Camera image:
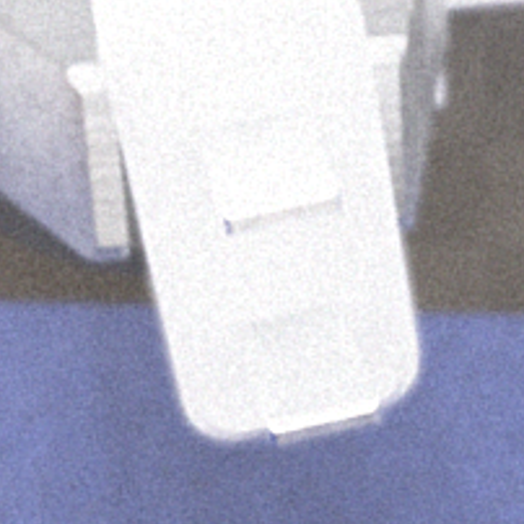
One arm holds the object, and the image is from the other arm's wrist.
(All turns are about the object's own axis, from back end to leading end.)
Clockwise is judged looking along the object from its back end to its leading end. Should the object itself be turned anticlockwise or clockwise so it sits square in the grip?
anticlockwise
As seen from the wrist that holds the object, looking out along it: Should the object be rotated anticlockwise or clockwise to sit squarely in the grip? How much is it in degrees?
8° anticlockwise
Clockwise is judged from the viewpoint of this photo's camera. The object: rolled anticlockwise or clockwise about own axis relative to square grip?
anticlockwise
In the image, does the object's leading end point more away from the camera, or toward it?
toward
